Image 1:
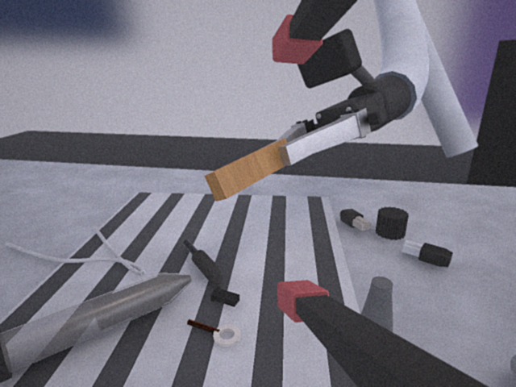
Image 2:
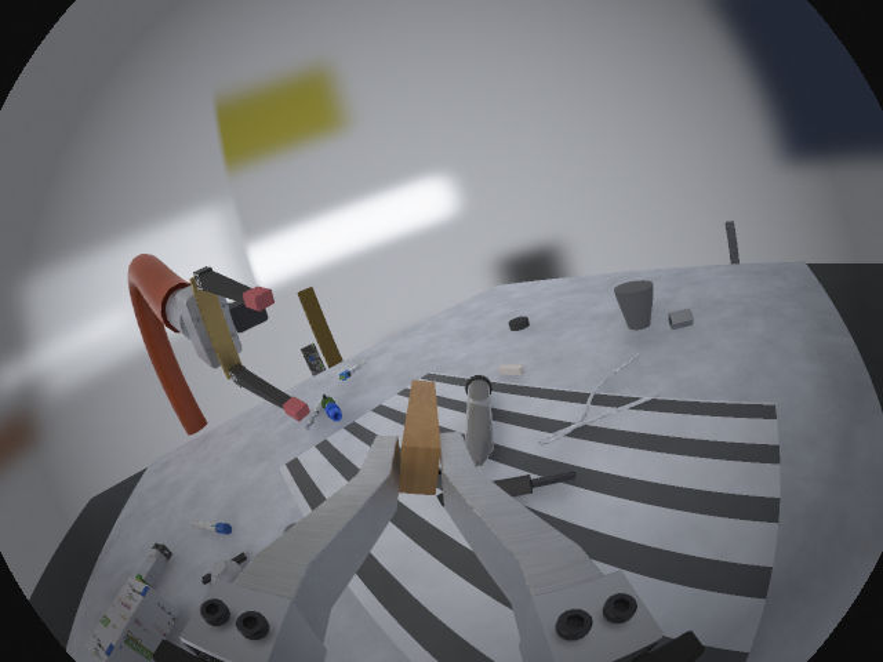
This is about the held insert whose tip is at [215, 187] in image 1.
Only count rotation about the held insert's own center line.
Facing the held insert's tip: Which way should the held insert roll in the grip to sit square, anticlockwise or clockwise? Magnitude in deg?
9.0° clockwise

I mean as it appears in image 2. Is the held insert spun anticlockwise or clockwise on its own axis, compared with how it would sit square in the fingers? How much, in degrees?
9.0° clockwise

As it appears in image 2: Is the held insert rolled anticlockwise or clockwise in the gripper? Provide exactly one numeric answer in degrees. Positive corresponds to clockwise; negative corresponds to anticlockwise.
9.0

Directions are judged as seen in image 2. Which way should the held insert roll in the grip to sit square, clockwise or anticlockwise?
Anticlockwise

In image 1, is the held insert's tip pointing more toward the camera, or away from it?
Toward
